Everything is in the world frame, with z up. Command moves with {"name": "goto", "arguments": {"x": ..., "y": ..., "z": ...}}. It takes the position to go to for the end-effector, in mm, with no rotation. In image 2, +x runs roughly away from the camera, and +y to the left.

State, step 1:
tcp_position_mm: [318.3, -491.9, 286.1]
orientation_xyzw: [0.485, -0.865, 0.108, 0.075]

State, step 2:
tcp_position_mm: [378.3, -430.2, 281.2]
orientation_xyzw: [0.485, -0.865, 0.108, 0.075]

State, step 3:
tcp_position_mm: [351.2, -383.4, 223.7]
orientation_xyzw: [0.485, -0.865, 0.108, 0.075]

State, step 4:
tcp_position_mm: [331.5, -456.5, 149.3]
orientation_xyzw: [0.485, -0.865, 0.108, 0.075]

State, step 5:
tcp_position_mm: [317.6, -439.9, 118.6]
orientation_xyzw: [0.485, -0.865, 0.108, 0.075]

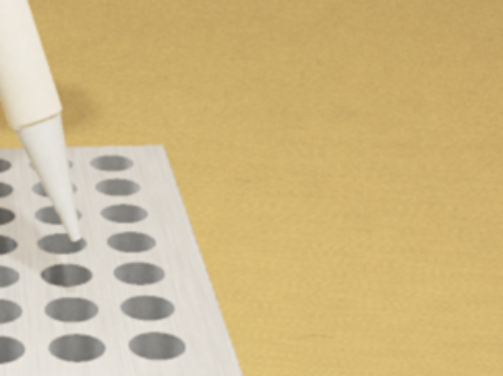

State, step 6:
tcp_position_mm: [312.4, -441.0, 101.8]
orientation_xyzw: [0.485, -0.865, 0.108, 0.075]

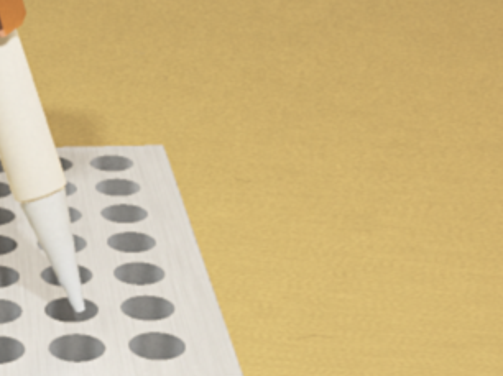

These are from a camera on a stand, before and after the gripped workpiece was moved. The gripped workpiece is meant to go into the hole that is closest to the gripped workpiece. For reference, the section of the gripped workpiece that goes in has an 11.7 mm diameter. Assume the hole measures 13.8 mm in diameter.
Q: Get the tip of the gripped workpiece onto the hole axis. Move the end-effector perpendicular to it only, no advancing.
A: {"name": "goto", "arguments": {"x": 318.5, "y": -439.1, "z": 101.8}}
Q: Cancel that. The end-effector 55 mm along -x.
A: {"name": "goto", "arguments": {"x": 257.4, "y": -441.0, "z": 101.8}}
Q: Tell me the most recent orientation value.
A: [0.485, -0.865, 0.108, 0.075]
